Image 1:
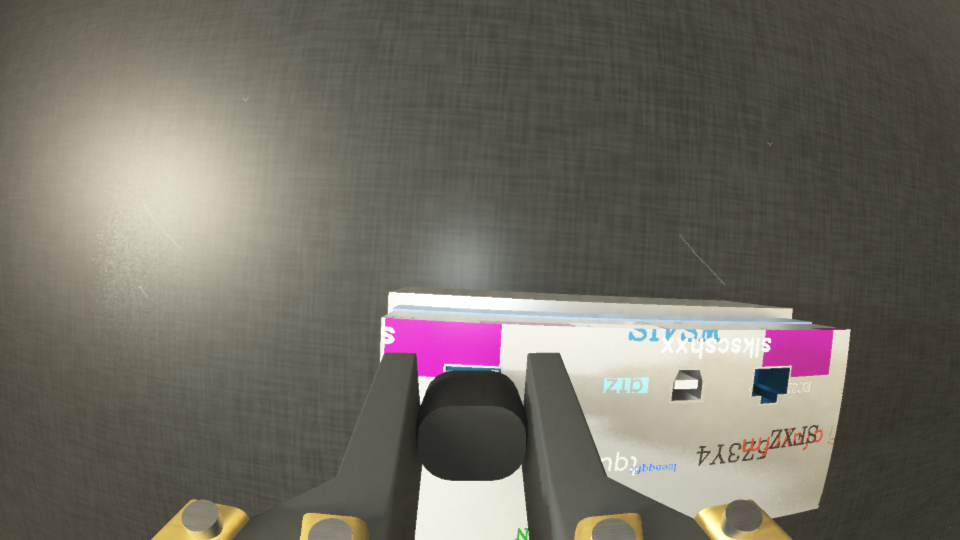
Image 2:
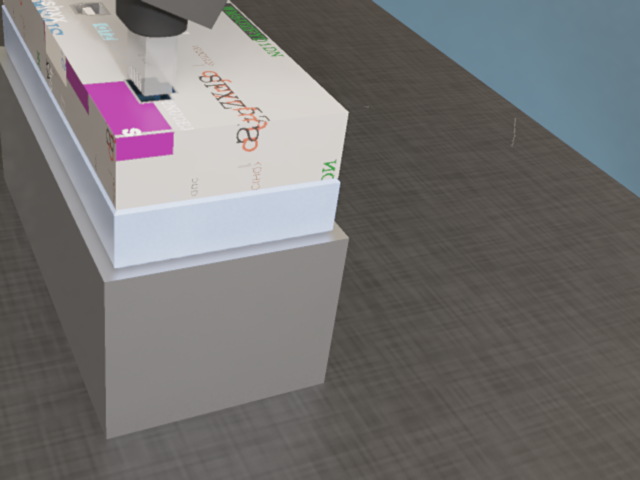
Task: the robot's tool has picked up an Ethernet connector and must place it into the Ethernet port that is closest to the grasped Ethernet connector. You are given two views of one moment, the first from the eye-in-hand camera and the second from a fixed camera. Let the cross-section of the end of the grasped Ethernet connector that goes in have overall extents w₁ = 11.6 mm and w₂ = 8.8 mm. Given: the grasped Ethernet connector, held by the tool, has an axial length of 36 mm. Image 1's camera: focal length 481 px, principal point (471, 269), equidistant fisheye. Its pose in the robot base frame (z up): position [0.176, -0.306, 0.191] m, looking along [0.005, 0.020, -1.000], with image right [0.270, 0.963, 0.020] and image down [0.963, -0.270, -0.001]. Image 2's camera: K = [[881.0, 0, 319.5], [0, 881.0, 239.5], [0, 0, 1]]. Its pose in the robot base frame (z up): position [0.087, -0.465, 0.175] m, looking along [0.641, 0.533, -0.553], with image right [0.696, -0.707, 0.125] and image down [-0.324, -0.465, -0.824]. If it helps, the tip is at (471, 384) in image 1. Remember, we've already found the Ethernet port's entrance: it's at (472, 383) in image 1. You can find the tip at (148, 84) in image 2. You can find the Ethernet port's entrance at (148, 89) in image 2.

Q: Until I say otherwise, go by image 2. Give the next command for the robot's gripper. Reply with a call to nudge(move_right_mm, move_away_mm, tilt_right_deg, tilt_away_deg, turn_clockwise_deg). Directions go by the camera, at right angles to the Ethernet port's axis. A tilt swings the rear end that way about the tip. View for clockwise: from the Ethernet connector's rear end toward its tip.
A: nudge(-0.1, 0.2, -1, 1, 3)
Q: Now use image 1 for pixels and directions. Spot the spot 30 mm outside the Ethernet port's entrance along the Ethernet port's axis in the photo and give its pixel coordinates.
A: (476, 425)
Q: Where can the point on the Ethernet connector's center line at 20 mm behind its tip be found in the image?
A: (471, 411)
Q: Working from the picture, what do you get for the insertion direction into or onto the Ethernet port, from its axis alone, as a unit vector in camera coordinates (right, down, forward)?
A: [-0.02, 0.00, 1.00]
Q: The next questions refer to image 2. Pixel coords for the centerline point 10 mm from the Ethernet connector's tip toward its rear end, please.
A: (150, 43)
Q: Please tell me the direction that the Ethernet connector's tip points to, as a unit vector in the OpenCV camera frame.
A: [-0.14, 0.82, 0.56]
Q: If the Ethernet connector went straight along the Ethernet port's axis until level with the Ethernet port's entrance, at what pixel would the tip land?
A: (148, 90)
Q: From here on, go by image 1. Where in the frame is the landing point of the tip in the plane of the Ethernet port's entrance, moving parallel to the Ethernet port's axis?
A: (471, 383)
